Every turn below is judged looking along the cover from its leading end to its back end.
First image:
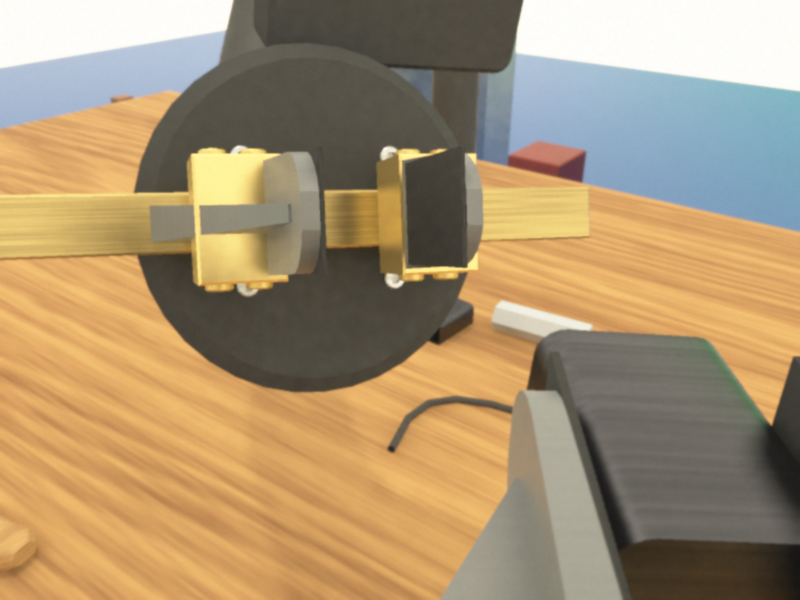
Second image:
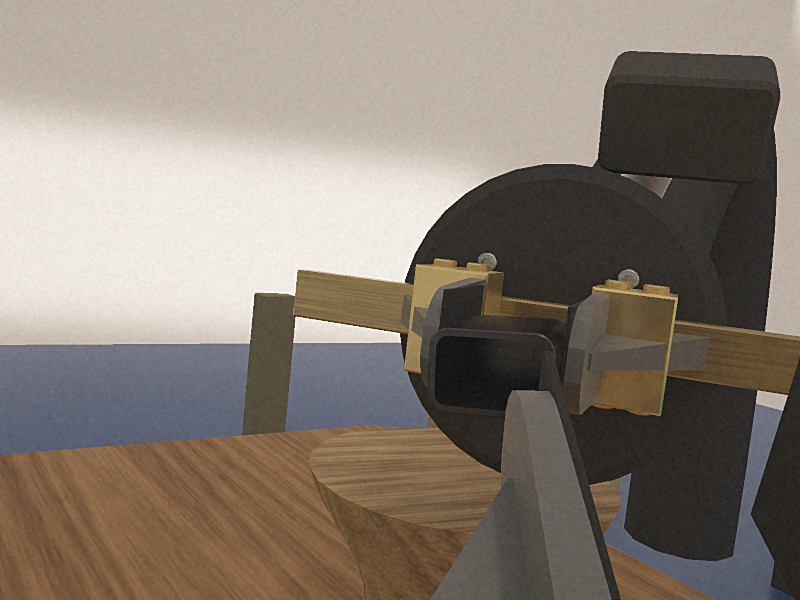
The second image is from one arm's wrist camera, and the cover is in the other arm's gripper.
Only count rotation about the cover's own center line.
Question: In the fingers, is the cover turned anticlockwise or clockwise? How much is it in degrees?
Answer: anticlockwise, 4.7°
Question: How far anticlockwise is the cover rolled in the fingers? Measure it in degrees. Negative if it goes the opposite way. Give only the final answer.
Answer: 4.7
